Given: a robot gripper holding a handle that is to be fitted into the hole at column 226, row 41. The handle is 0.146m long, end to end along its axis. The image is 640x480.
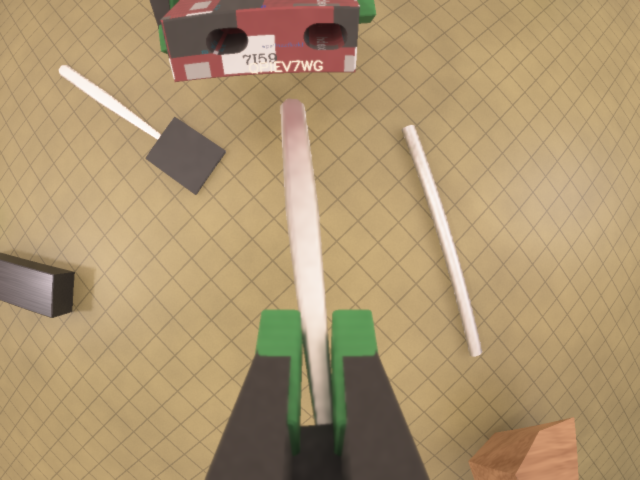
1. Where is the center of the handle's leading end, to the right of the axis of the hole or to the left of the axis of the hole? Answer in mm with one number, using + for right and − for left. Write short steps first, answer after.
Leading end at [292, 101], hole at [226, 41]
Gap along the axis ≈ 8.8 mm
Pushed straight in, it lands at [292, 89]
Its miss has a component of 74.8 px right
Scale that way ≈ 2.73 px/mm
Offset = 74.8 / 2.73 = 27.4 mm
Answer: 27.4
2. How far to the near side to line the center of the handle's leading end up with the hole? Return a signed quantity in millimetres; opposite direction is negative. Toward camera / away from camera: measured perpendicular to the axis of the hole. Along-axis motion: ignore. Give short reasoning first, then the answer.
Leading end at [292, 101], hole at [226, 41]
Gap along the axis ≈ 8.8 mm
Pushed straight in, it lands at [292, 89]
Its miss has a component of 36.0 px to the far side
Scale that way ≈ 2.39 px/mm
Offset = 36.0 / 2.39 = 15.1 mm
Answer: 15.1
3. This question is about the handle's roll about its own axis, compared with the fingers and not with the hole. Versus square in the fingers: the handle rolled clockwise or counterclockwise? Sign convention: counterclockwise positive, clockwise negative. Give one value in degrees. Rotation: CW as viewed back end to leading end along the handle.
-6
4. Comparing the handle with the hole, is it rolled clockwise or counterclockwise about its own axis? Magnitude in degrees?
Clockwise, 6°
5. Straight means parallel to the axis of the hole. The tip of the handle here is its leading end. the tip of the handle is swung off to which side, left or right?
left
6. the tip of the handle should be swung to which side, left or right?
right
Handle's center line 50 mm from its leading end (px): [301, 201]
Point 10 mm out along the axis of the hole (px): [221, 52]
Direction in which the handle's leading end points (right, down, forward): [-0.10, -0.80, 0.60]
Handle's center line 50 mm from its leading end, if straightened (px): [288, 201]
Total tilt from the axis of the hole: 4°
